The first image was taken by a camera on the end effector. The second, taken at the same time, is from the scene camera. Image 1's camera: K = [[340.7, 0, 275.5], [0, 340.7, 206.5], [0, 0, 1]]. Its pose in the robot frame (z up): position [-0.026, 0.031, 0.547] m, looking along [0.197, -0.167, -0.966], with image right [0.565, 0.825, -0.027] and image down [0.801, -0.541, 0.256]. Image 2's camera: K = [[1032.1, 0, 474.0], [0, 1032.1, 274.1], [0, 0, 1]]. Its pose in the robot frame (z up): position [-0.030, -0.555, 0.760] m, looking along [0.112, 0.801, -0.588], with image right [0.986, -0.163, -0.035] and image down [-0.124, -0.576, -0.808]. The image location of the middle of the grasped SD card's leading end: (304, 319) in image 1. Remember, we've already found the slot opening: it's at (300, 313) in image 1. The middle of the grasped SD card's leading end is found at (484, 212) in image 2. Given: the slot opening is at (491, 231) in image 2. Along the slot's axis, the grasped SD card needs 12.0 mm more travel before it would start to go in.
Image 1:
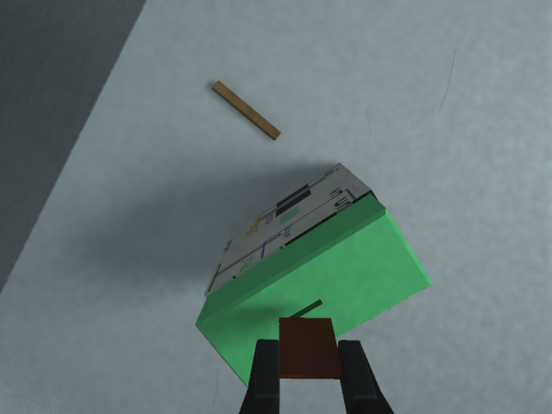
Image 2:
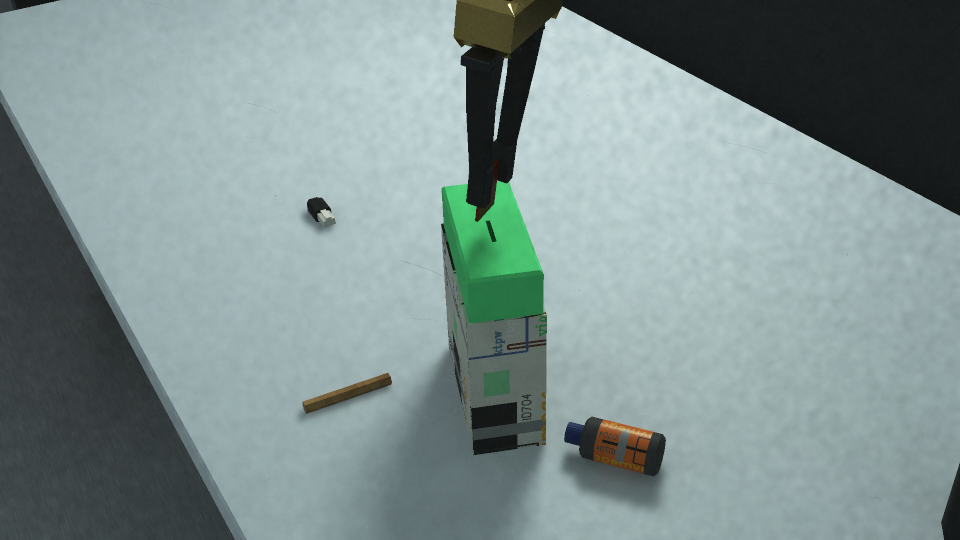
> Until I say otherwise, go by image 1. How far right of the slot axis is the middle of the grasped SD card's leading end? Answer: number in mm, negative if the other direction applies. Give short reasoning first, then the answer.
Leading end at (304, 319), slot at (300, 313)
Gap along the axis ≈ 12.0 mm
Pushed straight in, it lands at (303, 305)
Its miss has a component of 3.6 px right
Scale that way ≈ 2.01 px/mm
Offset = 3.6 / 2.01 = 1.8 mm
So: 1.8

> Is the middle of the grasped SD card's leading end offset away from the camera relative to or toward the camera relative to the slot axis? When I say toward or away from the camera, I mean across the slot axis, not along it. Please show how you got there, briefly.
Image 1: leading end at (304, 319), slot at (300, 313)
Image 2: leading end at (484, 212), slot at (491, 231)
Let g be the gap along the axis, d the offset away from image 1's camera, and s the offset to the right in image 1
s ≈ 1.8 mm
In image 1 it looks 2.6 mm out along the axis: 0.53 g + 0.85 d - 0.01 s = 2.6
In image 2 it looks 11.8 mm out along the axis: 0.83 g - 0.19 d + 0.52 s = 11.8
Solving: g = 12.1 mm, d = -4.4 mm
So: Toward

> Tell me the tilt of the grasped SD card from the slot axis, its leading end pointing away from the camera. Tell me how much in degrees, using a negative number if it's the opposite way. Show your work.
If it were straight, the grasped SD card would be seen about 33° from end-on
It's seen about 41° from end-on
Its back end leans 41 - 33 = 8° away from the camera, so its leading end points toward the camera
So: -8

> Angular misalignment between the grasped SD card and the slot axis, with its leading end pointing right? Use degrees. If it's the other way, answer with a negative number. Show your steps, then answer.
Leading end at (304, 319)
30 mm back along its center line: (310, 372)
If it were straight, that would be at (309, 364)
The difference has a component of 1.1 px right
At about 2.65 px/mm, that's 1.1 / 2.65 = 0.4 mm
Its back end leans asin(0.4 / 30) = 1° that way, so its leading end points left
So: -1

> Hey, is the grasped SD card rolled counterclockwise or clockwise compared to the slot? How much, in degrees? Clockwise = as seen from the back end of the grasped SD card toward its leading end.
35° clockwise
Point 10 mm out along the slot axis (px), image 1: (301, 325)
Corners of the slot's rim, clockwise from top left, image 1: (278, 323), (320, 299), (323, 303), (281, 327)
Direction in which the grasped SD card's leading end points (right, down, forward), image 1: [0.00, -0.38, 0.93]
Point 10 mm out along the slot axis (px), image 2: (490, 217)
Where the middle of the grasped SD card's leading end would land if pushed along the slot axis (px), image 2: (485, 228)
